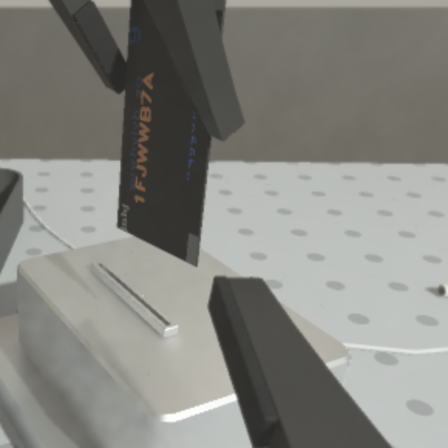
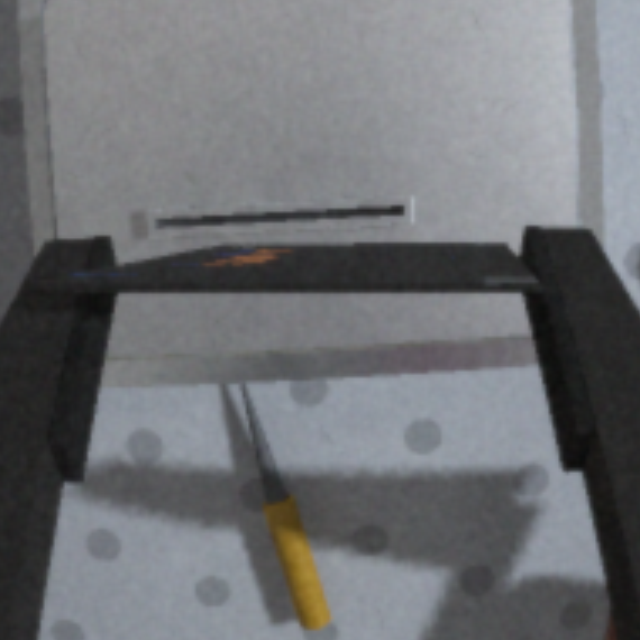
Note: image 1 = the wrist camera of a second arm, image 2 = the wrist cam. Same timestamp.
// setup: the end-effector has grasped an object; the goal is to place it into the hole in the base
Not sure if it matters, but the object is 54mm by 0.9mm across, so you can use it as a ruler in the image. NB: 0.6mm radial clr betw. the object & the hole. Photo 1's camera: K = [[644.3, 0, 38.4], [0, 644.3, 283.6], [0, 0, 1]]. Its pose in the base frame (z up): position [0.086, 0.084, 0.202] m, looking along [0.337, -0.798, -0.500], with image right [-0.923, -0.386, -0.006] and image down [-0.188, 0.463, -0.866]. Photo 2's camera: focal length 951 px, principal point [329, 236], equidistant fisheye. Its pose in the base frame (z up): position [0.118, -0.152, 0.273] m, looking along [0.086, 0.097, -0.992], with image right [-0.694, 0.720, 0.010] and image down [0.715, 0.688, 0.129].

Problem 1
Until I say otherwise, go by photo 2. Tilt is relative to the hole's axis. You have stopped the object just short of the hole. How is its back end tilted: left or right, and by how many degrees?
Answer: Left, 9°

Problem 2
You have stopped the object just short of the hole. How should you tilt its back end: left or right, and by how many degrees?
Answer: Right, 9°

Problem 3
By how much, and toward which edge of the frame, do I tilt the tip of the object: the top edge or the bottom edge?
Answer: 5° toward the top edge

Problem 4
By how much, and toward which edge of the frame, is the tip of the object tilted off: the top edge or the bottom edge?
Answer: 5° toward the bottom edge

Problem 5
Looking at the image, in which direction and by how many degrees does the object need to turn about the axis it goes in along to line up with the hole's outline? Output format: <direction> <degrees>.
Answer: counterclockwise 2

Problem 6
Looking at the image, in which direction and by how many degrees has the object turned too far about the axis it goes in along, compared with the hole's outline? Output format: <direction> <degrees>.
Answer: clockwise 2

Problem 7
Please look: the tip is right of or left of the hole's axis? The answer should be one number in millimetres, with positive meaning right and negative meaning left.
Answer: +17.1

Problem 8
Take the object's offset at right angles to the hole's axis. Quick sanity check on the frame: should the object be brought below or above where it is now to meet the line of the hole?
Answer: Above
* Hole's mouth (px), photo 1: [131, 291]
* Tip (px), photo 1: [153, 245]
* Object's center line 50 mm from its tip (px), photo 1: [164, 106]
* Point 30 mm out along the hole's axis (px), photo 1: [136, 226]
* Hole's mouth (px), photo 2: [278, 217]
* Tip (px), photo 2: [362, 245]
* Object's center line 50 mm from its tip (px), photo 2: [322, 264]
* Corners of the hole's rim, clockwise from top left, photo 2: [155, 219], [402, 205], [402, 215], [156, 228]
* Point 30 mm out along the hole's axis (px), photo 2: [271, 234]
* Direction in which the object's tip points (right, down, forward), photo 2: [0.14, -0.04, 0.99]
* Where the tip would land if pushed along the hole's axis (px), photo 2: [356, 226]
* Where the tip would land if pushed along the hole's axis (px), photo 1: [146, 313]

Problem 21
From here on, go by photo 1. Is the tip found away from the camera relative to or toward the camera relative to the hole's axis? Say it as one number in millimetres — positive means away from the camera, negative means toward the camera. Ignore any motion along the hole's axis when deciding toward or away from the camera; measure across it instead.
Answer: -15.8

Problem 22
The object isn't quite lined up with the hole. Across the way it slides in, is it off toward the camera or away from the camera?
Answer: toward
